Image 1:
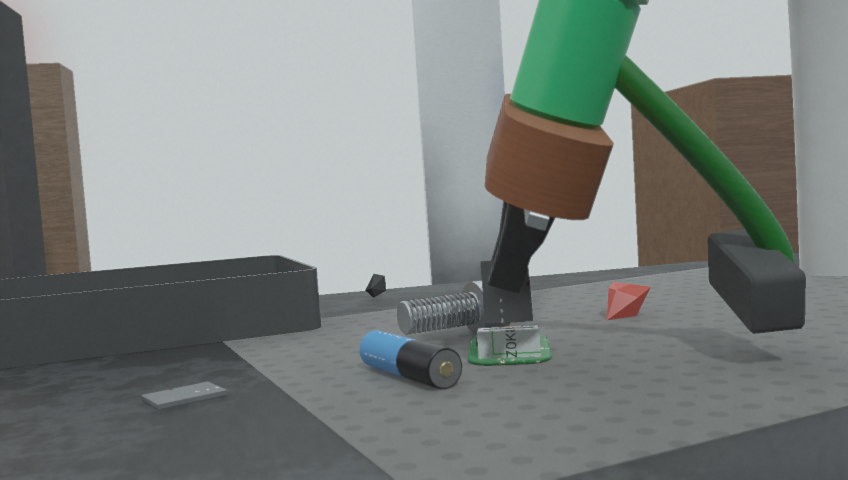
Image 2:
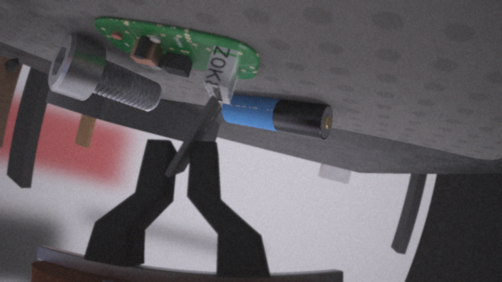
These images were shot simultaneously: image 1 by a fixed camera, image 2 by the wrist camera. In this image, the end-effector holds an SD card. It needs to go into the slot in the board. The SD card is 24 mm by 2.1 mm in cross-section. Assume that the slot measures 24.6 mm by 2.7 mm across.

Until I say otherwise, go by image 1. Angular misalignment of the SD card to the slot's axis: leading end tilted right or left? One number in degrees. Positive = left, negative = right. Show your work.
Leading end at [509, 322]
10 mm back along its center line: [507, 302]
If it were straight, that would be at [507, 302]
The difference has a component of 0.4 px left
At about 2.01 px/mm, that's 0.4 / 2.01 = 0.2 mm
Its back end leans asin(0.2 / 10) = 1° that way, so its leading end points right
Answer: -1
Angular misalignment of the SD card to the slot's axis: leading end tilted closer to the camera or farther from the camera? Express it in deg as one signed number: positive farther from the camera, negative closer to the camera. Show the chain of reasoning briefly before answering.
If it were straight, the SD card would be seen about 80° from end-on
It's seen about 96° from end-on
Its back end leans 96 - 80 = 16° farther from the camera, so its leading end points closer to the camera
Answer: -16
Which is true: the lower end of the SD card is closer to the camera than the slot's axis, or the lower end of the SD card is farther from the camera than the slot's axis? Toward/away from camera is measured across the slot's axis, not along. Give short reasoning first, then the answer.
Image 1: leading end at [509, 322], slot at [508, 328]
Image 2: leading end at [217, 102], slot at [217, 94]
Let g be the gap along the axis, d the offset away from image 1's camera, and s the offset to the right in image 1
s ≈ 0.7 mm
In image 1 it looks 2.8 mm out along the axis: 0.98 g + 0.18 d = 2.8
In image 2 it looks 0.7 mm across the axis (right is positive): -0.99 d - 0.13 s = 0.7
Solving: g = 3.0 mm, d = -0.8 mm
Answer: closer
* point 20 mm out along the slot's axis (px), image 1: [505, 288]
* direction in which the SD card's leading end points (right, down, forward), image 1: [0.06, 0.97, -0.22]
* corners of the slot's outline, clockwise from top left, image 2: [211, 86], [219, 88], [223, 101], [217, 100]
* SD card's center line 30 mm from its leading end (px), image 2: [177, 168]
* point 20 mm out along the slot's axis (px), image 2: [204, 144]
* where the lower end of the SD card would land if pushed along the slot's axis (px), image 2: [219, 95]
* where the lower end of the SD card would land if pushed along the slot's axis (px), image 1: [509, 328]
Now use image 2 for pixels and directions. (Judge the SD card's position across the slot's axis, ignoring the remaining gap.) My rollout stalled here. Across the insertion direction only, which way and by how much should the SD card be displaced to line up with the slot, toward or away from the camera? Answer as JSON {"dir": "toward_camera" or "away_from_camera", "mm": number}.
{"dir": "away_from_camera", "mm": 0.8}
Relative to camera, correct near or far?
Far
